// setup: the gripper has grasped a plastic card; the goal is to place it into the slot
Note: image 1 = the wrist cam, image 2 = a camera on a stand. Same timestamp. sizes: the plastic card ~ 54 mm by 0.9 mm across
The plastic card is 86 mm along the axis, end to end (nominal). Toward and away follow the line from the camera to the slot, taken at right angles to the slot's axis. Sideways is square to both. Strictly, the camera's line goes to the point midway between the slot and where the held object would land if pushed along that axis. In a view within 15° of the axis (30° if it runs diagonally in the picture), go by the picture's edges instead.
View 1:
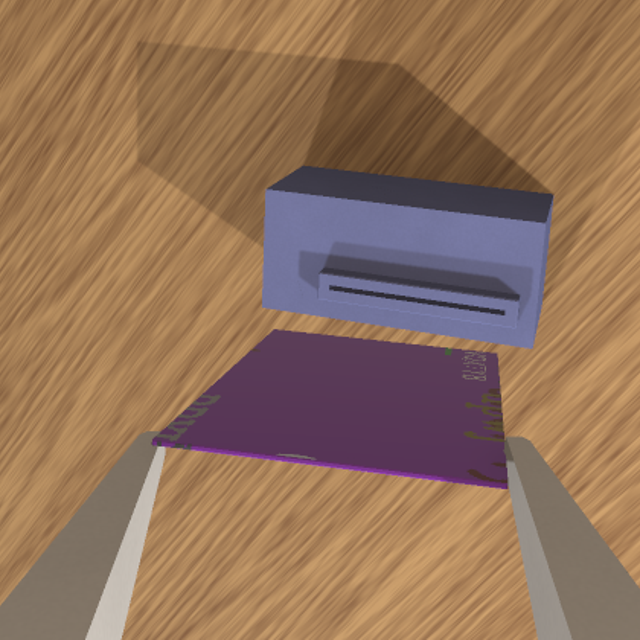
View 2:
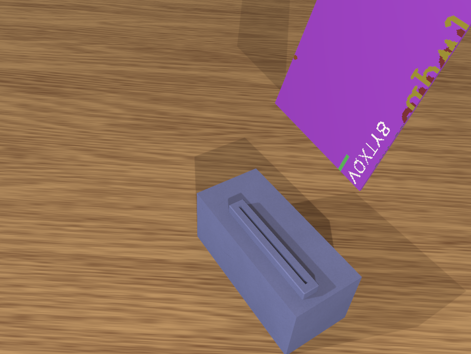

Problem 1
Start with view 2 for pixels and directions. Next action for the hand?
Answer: Tilt the plastic card's back end 12.5° left and 3.1° towards the camera, pivoting on its leading end. Move the plastic card 11 mm left and 5 mm towards the camera. Then slide it straight in.
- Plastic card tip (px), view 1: [384, 342]
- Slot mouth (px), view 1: [415, 300]
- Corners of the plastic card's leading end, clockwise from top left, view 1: [279, 329], [491, 352], [491, 356], [279, 333]
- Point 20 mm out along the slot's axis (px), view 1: [400, 323]
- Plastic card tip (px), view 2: [314, 143]
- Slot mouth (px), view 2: [270, 241]
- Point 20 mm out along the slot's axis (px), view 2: [275, 214]
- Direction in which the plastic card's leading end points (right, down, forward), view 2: [-0.27, 0.70, 0.66]
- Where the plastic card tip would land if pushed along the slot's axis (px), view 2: [293, 238]
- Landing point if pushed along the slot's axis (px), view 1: [430, 267]
